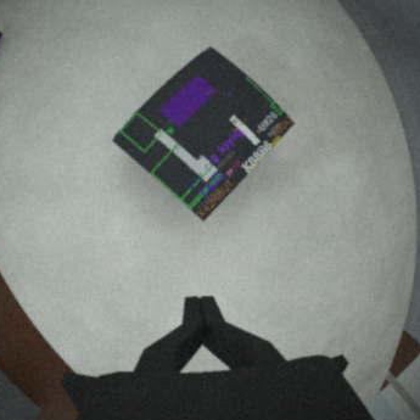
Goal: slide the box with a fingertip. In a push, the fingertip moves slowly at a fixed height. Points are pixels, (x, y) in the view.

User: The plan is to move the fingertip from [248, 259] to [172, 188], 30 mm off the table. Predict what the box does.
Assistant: It slides, and turns clockwise by about 25° (seen from above).
